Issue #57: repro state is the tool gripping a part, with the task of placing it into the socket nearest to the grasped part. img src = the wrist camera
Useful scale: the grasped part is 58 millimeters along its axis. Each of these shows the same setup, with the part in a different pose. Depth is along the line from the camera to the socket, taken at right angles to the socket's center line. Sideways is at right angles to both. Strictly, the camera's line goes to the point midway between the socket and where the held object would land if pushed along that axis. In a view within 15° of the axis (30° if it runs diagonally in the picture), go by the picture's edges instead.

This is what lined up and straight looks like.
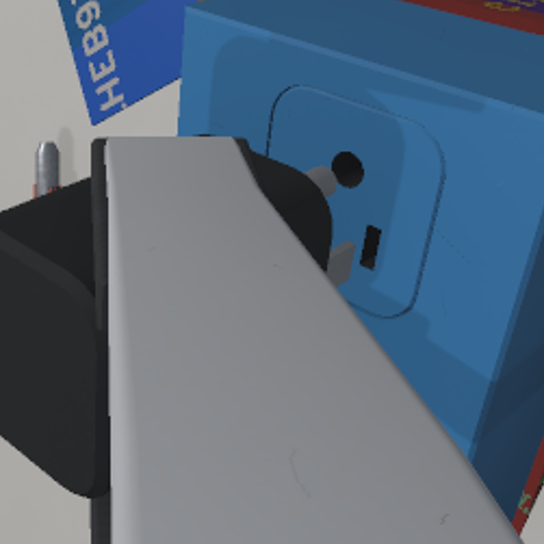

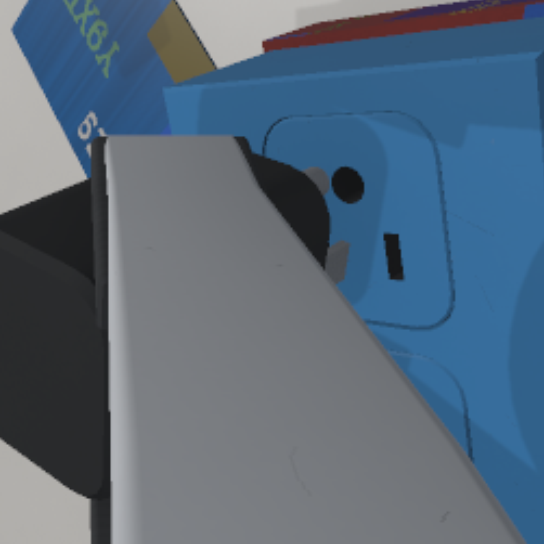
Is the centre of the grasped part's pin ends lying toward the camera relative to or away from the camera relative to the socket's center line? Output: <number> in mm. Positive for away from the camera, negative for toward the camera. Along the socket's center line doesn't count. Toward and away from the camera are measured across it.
4.2
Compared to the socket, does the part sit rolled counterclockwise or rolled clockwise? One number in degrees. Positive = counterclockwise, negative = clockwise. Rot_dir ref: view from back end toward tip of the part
-18
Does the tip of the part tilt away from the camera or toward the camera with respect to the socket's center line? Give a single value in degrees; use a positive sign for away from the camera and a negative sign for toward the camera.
2
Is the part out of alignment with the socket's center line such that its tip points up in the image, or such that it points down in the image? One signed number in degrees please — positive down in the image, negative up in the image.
-1

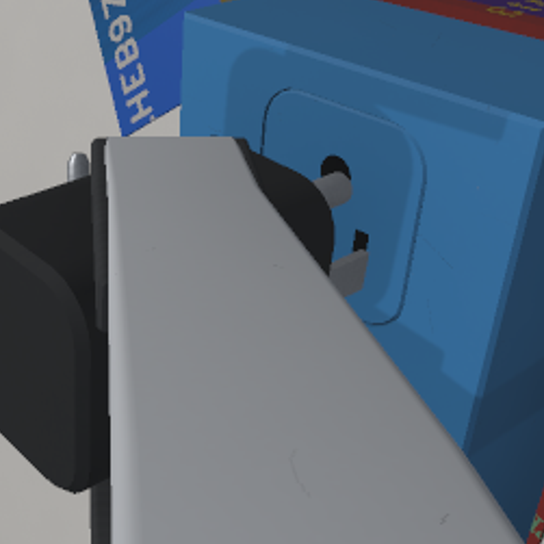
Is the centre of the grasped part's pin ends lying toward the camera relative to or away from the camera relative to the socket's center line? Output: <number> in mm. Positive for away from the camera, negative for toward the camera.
-2.6
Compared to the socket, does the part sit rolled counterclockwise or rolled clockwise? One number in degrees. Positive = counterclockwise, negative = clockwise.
-2
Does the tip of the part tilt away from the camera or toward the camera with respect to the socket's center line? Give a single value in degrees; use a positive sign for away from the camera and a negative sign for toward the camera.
0
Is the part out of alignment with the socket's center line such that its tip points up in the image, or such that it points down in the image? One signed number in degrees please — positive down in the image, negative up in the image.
0

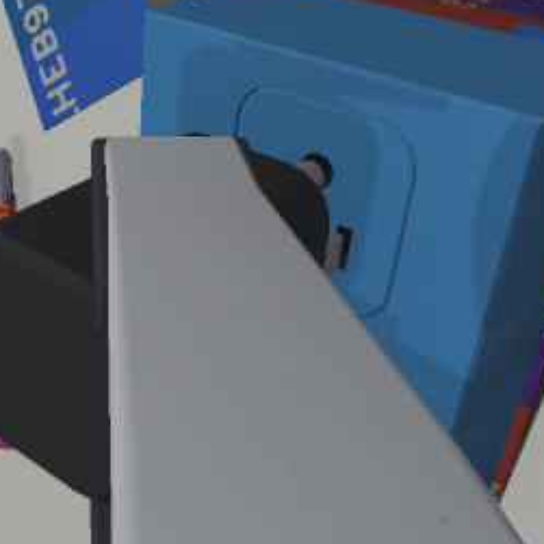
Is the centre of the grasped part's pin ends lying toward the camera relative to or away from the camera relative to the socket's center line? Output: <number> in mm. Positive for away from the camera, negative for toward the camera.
0.0
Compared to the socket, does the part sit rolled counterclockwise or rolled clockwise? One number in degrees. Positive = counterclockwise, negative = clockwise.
0
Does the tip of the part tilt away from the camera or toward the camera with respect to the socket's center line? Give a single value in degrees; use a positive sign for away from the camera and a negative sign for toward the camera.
0
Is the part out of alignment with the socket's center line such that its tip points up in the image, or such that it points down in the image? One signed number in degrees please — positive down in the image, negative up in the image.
0
